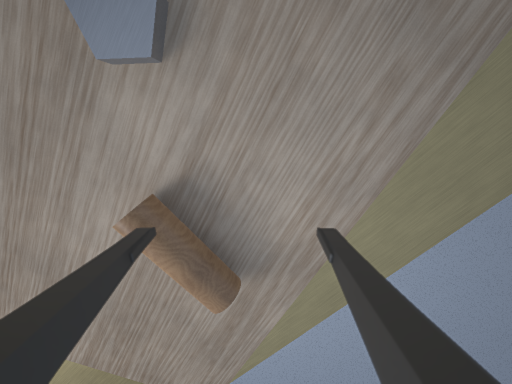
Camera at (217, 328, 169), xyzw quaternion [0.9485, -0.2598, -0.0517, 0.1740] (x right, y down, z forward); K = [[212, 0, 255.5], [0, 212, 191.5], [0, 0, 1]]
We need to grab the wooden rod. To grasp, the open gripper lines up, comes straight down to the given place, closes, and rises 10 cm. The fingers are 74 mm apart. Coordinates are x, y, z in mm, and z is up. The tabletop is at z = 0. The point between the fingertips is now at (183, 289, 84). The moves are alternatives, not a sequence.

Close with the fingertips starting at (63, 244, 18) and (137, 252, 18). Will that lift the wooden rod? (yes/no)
yes

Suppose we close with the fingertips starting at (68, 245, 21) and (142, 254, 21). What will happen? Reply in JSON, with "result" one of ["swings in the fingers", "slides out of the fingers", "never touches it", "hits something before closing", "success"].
{"result": "success"}

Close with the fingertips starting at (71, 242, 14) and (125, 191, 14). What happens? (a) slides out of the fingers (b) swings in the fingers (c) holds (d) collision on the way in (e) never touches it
a

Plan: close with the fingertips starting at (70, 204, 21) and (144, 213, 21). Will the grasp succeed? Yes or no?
Yes

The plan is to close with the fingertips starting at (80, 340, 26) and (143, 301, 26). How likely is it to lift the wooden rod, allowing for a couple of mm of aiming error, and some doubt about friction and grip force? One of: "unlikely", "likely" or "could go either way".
unlikely
